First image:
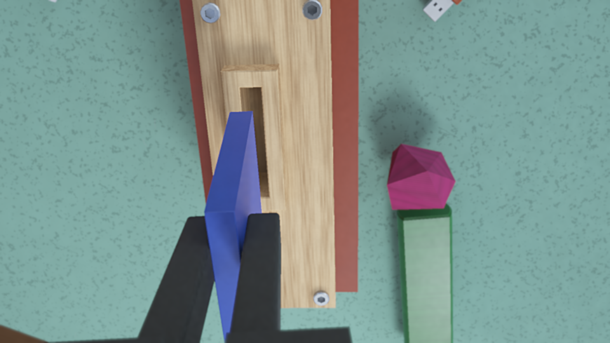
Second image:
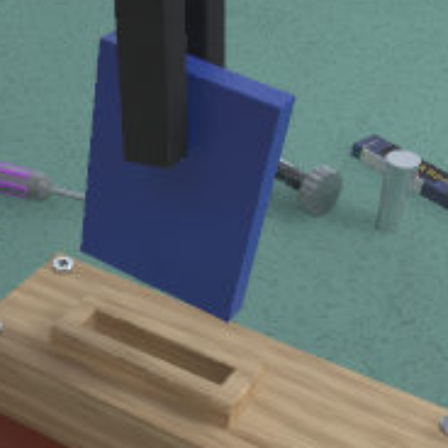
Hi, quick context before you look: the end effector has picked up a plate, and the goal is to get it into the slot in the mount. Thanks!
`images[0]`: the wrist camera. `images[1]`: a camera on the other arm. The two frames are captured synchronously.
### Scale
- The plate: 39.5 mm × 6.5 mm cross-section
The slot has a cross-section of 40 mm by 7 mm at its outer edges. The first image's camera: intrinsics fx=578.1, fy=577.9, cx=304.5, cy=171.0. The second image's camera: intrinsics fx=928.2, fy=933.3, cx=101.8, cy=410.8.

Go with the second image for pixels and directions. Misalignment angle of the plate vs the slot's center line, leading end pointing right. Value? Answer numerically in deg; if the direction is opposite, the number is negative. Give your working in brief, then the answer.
Leading end at [159, 279]
50 mm back along its center line: [194, 69]
If it were straight, that would be at [169, 66]
The difference has a component of 25.1 px right
At about 5.28 px/mm, that's 25.1 / 5.28 = 4.8 mm
Its back end leans asin(4.8 / 50) = 6° that way, so its leading end points left
Answer: -6
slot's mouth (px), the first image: [254, 145]
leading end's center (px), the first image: [247, 170]
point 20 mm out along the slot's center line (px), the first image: [247, 170]
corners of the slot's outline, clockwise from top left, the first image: [239, 87], [261, 87], [269, 197], [249, 197]
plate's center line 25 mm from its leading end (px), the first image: [239, 217]
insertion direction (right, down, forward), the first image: [0.04, -0.43, 0.90]
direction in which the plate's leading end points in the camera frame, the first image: [0.00, -0.51, 0.86]
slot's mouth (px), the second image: [155, 345]
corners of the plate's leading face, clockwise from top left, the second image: [80, 251], [95, 239], [241, 309], [227, 323]
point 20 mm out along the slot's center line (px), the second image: [159, 278]
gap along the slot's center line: 19.6 mm
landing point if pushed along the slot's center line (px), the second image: [155, 345]
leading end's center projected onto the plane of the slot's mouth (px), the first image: [254, 145]
